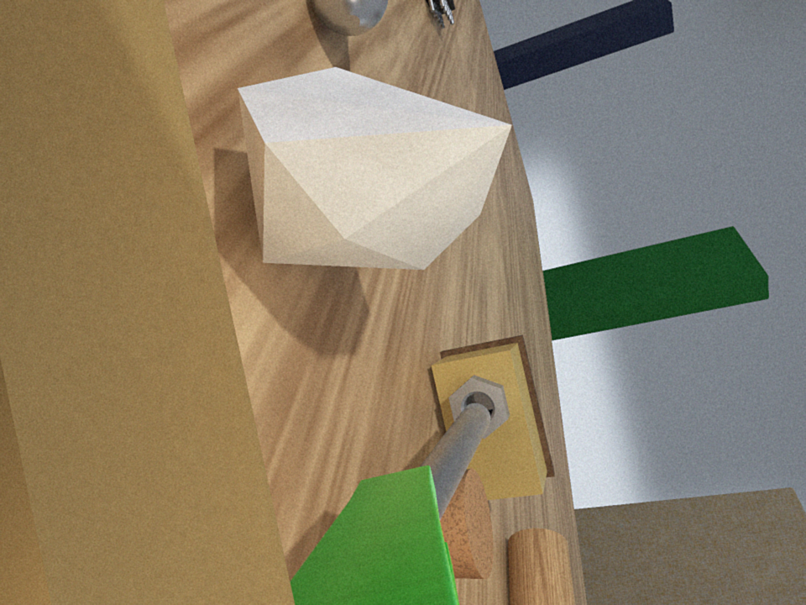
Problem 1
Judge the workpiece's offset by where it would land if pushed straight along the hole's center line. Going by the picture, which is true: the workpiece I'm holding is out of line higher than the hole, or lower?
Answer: lower
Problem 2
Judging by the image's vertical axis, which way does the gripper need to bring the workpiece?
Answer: Up
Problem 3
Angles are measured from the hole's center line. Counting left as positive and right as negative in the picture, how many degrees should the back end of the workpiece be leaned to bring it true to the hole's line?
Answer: 2°
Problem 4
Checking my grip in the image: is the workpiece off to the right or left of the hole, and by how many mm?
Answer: Right, 1 mm
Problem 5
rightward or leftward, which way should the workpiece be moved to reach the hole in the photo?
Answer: leftward
